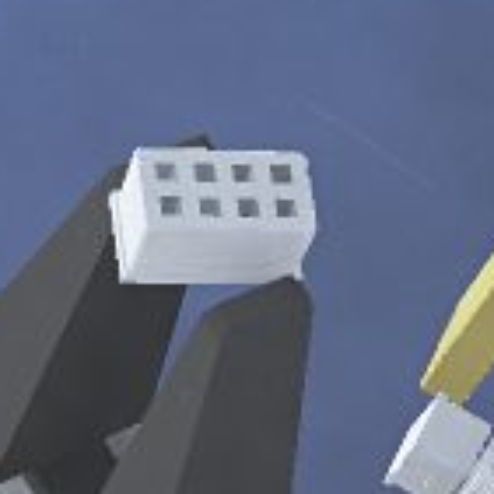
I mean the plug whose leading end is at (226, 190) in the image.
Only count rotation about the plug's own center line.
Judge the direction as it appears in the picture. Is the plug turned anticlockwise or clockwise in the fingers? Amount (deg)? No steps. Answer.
Clockwise, 24°

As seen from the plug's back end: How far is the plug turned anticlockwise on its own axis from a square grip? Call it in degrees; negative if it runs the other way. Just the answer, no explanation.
24

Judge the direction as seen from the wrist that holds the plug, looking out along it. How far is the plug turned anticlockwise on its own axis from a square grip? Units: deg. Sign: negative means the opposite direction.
24
